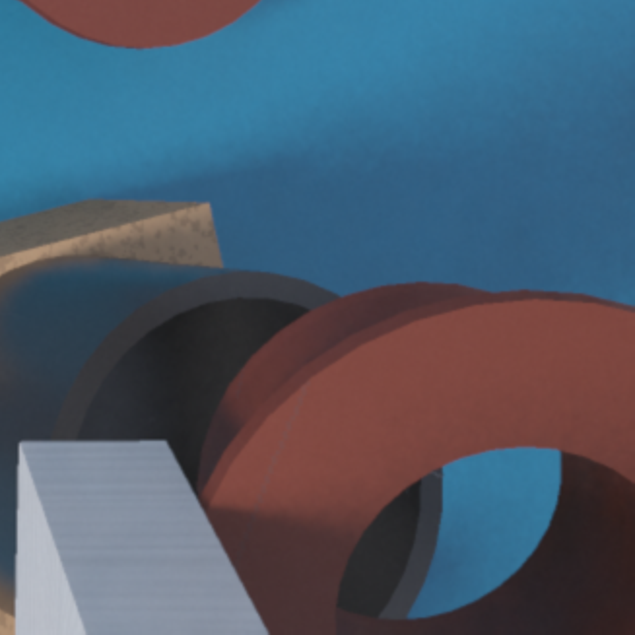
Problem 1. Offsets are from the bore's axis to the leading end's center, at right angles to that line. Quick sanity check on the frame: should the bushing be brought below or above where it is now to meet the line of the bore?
Below
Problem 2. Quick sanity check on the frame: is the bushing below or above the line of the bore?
Above
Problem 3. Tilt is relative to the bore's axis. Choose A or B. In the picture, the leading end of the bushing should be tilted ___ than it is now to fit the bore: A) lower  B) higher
A
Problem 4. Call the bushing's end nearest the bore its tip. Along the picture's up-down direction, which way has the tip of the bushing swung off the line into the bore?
Upward
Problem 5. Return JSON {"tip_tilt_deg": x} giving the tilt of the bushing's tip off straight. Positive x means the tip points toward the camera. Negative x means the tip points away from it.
{"tip_tilt_deg": -10.1}
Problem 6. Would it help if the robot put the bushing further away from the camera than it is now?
Yes
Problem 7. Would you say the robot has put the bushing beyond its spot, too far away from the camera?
No
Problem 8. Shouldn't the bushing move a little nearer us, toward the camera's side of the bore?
No
